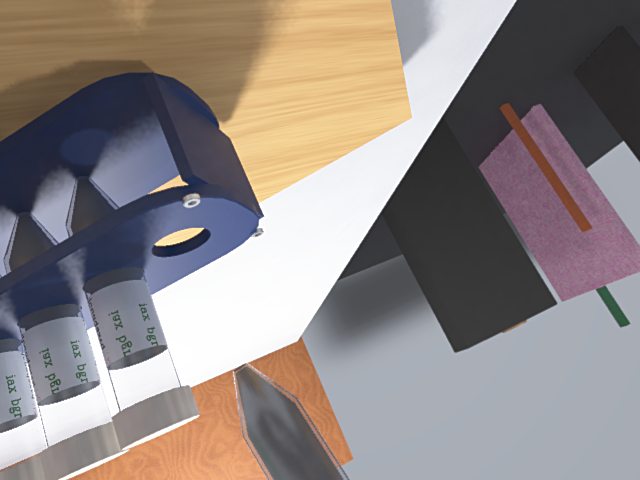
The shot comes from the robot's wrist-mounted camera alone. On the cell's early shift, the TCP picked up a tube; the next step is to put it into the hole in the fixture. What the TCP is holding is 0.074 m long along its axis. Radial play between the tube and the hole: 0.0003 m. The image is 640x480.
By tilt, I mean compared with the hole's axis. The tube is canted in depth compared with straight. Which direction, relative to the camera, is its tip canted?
Away from the camera
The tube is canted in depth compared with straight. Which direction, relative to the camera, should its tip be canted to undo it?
Toward the camera
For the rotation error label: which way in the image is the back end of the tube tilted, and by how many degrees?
Right, 10°
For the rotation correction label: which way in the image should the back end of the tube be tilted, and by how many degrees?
Left, 10°
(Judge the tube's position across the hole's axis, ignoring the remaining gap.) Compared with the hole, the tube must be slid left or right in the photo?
Left
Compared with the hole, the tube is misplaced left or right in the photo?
Right
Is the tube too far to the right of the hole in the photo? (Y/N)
Y
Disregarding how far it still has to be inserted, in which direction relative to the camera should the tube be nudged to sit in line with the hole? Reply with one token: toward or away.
toward
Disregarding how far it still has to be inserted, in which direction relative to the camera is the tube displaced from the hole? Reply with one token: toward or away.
away
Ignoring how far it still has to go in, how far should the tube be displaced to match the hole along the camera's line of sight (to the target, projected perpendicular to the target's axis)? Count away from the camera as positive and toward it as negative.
-1.2 mm
